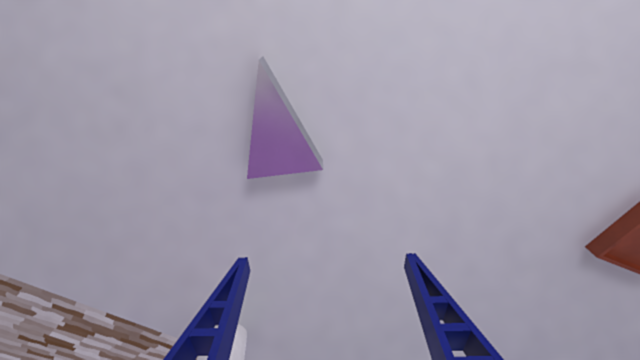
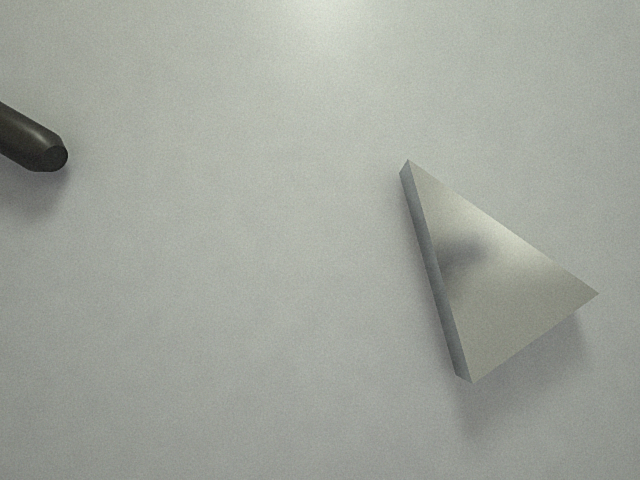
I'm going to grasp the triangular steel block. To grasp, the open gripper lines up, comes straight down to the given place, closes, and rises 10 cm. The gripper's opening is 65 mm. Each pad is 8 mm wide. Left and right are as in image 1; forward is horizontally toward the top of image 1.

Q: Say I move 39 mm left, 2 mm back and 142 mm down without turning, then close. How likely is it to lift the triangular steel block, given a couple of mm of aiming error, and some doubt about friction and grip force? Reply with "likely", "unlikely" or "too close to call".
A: likely
